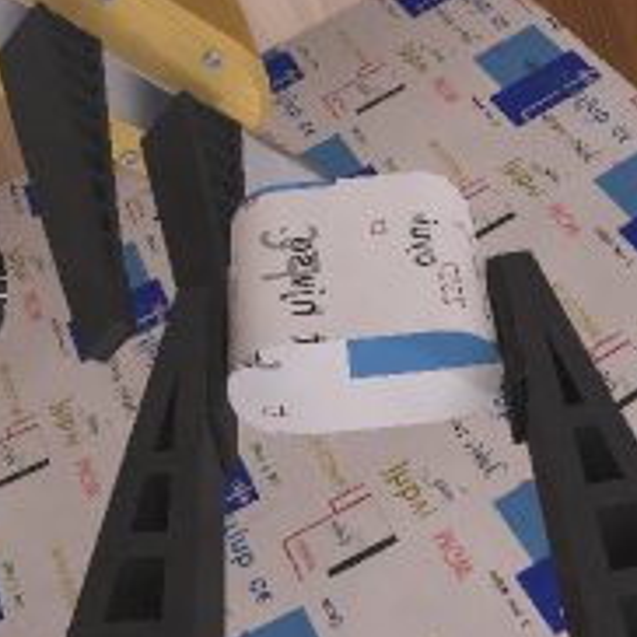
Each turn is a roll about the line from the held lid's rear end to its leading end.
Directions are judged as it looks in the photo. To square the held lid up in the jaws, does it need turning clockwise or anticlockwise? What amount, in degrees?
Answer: anticlockwise, 2°
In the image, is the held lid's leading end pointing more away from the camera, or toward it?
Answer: away
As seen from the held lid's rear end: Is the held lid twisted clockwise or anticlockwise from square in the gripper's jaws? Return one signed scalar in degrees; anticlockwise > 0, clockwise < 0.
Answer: -2
